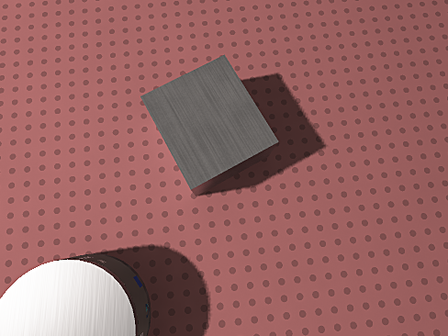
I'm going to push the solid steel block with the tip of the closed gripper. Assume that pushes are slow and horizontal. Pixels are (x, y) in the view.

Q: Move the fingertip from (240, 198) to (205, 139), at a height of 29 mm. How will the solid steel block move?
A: It slides, and turns clockwise by about 5° (seen from above).
